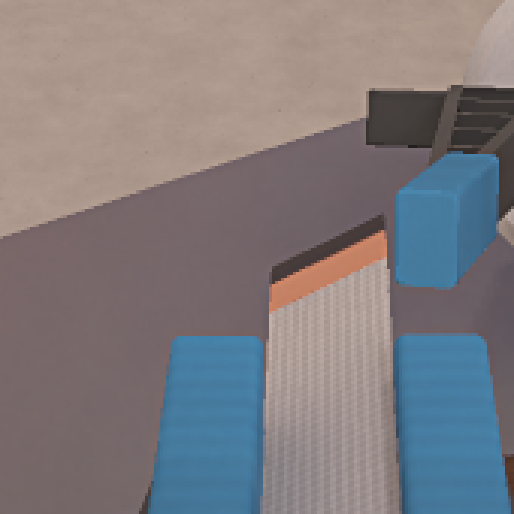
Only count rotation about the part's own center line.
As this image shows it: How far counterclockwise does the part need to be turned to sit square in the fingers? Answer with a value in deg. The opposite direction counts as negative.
-29.6
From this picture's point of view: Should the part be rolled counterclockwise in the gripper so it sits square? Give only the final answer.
no
